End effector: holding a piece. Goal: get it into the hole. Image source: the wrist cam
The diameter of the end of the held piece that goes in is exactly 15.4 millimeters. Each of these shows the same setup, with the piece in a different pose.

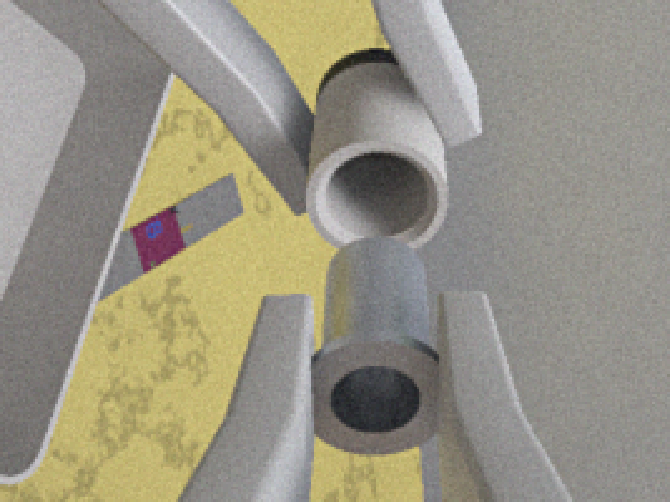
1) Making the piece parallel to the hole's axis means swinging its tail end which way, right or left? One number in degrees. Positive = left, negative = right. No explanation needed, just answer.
0.0
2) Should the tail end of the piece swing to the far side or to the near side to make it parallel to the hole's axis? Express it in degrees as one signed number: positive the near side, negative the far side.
0.0
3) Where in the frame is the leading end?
(375, 276)
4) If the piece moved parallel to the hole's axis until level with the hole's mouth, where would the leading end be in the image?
(376, 231)
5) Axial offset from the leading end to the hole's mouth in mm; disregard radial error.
12.2 mm

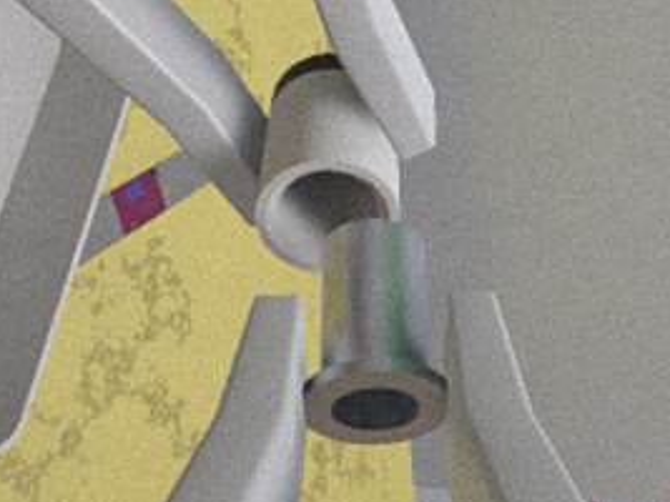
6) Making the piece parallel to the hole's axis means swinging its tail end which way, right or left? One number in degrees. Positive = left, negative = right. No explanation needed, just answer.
1.1
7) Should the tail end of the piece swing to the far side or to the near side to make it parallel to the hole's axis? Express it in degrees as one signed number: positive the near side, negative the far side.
13.9
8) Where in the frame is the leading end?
(373, 249)
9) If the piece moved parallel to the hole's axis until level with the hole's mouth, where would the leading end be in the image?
(373, 210)
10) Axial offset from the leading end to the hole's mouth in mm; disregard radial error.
9.6 mm

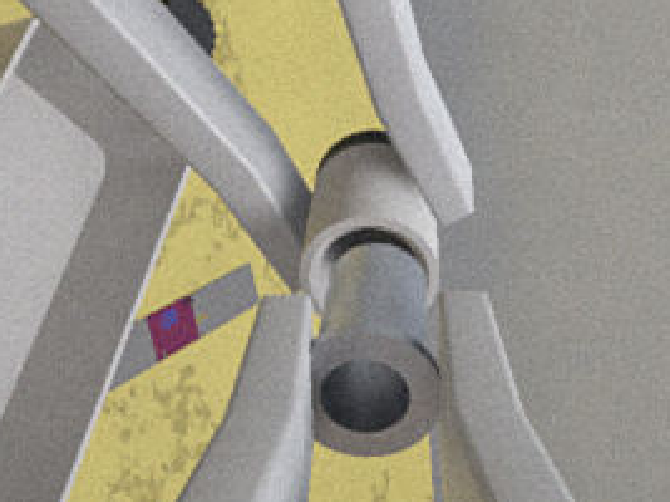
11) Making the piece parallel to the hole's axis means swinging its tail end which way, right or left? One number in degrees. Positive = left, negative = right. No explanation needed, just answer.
-2.1
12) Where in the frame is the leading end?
(377, 286)
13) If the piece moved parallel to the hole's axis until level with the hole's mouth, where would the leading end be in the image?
(379, 254)
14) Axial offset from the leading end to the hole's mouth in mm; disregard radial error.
9.4 mm

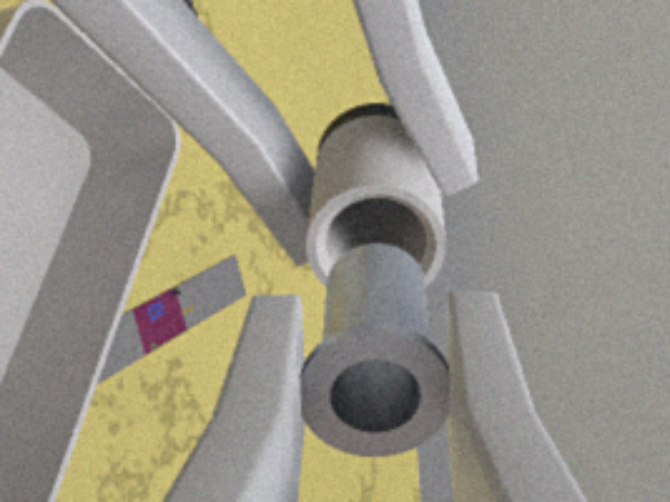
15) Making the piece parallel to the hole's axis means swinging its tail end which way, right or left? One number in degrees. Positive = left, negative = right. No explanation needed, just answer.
0.0
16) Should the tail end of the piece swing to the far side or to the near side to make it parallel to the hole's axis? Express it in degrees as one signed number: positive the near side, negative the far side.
0.0
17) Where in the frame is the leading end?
(376, 286)
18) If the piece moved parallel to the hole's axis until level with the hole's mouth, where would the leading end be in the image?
(376, 246)
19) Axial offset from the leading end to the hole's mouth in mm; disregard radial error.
11.8 mm

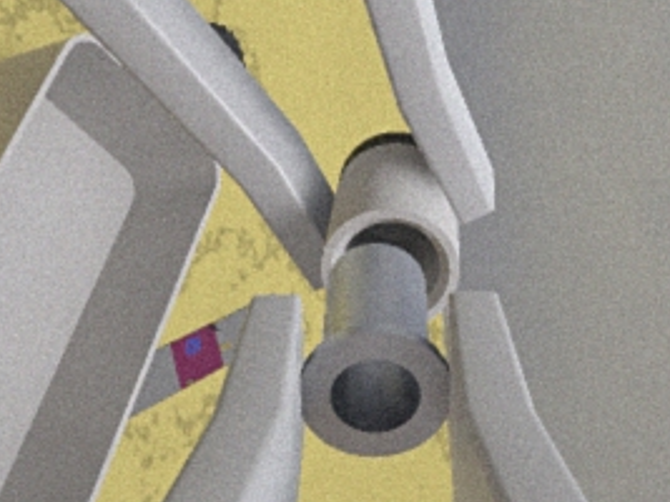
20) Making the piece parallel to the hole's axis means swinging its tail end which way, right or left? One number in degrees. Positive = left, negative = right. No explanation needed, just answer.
3.4
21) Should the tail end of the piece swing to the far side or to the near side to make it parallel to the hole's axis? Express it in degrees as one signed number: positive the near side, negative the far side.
2.4
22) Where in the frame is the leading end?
(376, 286)
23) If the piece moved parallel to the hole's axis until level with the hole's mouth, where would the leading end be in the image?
(380, 251)
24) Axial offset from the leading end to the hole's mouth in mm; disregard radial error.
11.4 mm

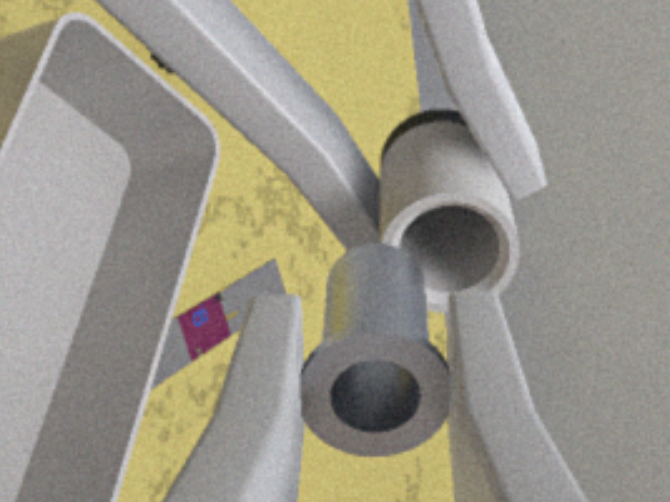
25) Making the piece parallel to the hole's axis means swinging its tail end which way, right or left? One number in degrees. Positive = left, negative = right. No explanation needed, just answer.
0.0
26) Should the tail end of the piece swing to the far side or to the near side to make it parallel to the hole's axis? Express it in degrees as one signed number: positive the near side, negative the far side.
0.0
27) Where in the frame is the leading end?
(376, 285)
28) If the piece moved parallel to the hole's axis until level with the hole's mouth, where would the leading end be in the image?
(376, 250)
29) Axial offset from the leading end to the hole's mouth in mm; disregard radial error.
10.3 mm

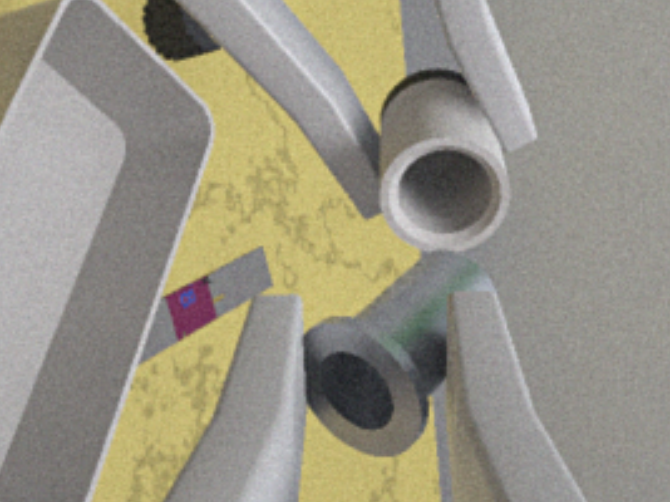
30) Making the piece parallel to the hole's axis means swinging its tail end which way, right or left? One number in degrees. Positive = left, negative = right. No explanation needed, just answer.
-33.9
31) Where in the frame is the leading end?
(455, 294)
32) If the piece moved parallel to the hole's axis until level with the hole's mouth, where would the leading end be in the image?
(445, 206)
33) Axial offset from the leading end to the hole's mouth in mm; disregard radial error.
28.5 mm

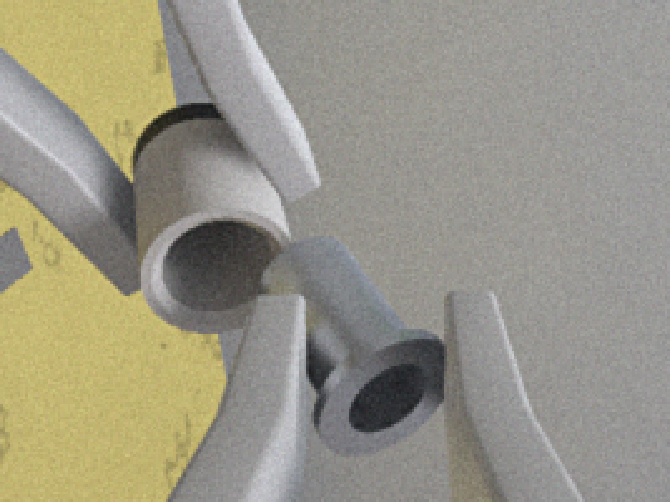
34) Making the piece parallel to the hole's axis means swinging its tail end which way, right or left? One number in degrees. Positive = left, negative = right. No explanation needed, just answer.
14.1
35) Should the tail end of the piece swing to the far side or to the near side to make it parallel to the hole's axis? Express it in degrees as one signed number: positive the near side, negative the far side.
7.6
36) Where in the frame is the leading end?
(305, 277)
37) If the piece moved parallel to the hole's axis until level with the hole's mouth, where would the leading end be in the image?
(302, 268)
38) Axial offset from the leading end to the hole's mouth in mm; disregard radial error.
2.3 mm
